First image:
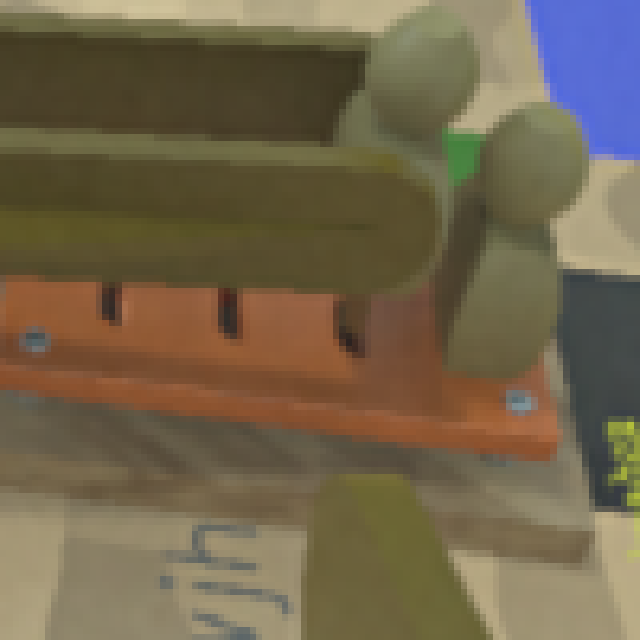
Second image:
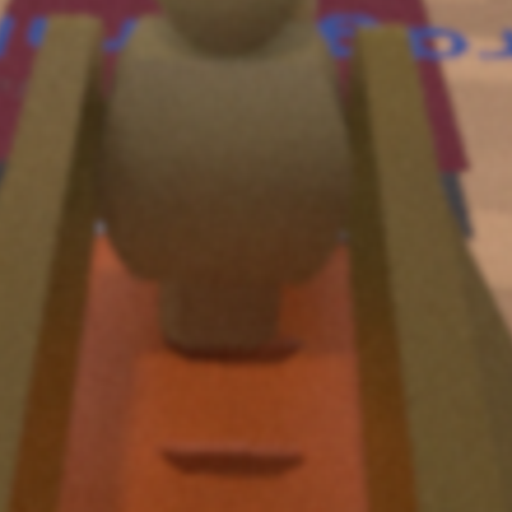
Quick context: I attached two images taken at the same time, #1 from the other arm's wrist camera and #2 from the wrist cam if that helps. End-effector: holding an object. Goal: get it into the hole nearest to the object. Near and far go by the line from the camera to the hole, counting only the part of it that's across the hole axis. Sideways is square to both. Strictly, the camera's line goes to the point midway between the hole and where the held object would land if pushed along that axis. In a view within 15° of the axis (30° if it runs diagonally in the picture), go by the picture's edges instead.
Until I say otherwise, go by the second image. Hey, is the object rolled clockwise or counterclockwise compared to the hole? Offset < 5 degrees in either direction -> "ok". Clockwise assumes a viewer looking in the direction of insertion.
ok
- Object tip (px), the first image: [350, 310]
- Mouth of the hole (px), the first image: [349, 323]
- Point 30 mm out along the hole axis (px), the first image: [397, 165]
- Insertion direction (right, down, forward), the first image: [-0.06, 0.76, 0.65]
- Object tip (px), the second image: [218, 340]
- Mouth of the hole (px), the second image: [233, 350]
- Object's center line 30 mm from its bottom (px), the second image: [226, 85]
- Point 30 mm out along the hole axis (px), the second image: [242, 97]
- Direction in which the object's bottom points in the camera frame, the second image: [-0.03, 0.95, 0.31]
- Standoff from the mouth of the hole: 1.3 mm
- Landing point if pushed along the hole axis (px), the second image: [218, 350]
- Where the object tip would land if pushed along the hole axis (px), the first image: [348, 316]
